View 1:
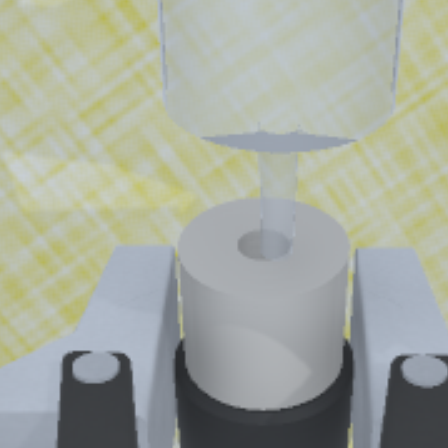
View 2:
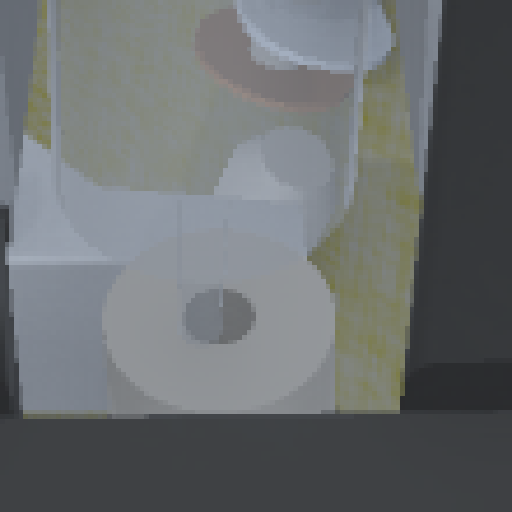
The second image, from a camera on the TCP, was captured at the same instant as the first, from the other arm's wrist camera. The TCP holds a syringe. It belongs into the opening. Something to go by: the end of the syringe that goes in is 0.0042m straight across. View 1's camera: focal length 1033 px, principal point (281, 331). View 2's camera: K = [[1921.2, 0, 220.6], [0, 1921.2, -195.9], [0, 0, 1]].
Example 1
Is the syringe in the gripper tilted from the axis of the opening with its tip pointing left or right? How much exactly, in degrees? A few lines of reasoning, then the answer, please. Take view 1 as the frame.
Tip at (277, 252)
20 mm back along its center line: (279, 84)
If it were straight, that would be at (278, 88)
The difference has a component of 0.9 px right
At about 10.14 px/mm, that's 0.9 / 10.14 = 0.1 mm
Its rear end leans asin(0.1 / 20) = 0° that way
=> 0°
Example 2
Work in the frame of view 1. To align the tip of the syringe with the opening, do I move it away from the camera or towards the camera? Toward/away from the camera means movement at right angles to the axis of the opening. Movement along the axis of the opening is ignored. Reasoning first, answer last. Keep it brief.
View 1: tip at (277, 252), opening at (263, 244)
View 2: tip at (199, 330), opening at (219, 316)
Let g be the gap along the axis, d the offset away from view 1's camera, and s the offset to the right in view 1
s ≈ 1.5 mm
In view 1 it looks -0.8 mm out along the axis: 0.81 g + 0.59 d = -0.8
In view 2 it looks -1.6 mm across the axis (right is positive): 1.0 d + 0.06 s = -1.6
Solving: g = 0.2 mm, d = -1.7 mm
=> away
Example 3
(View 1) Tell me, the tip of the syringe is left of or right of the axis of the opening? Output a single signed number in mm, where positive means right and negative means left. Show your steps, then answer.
Tip at (277, 252), opening at (263, 244)
Gap along the axis ≈ 0.2 mm
Pushed straight in, it lands at (277, 253)
Its miss has a component of 13.4 px right
Scale that way ≈ 8.96 px/mm
Offset = 13.4 / 8.96 = 1.5 mm
=> 1.5
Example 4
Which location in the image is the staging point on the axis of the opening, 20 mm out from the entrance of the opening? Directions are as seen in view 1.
(263, 82)
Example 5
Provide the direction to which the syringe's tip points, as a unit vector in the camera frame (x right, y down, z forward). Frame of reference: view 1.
[-0.01, 0.78, 0.62]
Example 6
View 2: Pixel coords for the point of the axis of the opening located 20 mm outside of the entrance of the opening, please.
(214, 140)
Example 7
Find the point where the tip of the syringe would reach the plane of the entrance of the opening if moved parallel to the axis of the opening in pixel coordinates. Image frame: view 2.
(199, 332)
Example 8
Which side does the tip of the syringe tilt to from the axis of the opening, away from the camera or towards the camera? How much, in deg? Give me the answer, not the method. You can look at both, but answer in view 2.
0°
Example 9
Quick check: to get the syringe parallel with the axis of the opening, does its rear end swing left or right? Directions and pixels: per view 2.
left
